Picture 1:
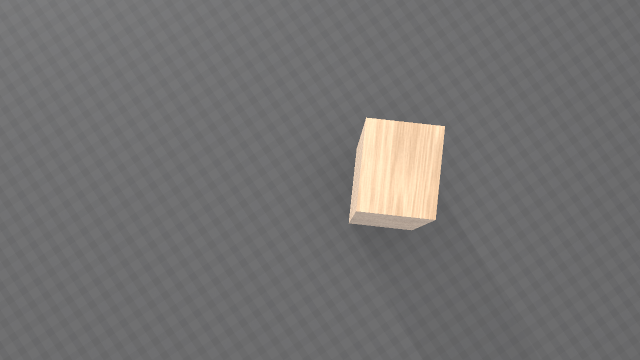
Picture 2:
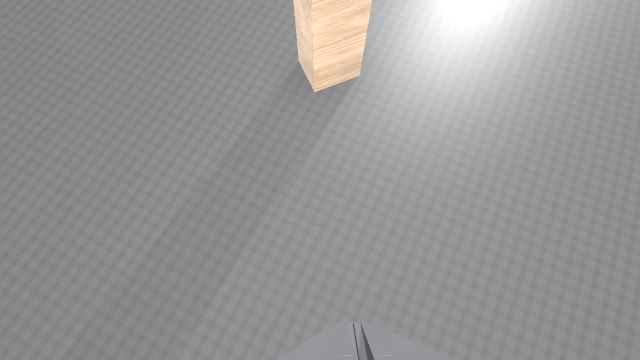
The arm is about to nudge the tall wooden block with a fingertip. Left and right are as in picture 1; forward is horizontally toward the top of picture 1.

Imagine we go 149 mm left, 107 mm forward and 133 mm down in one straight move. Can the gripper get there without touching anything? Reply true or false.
false
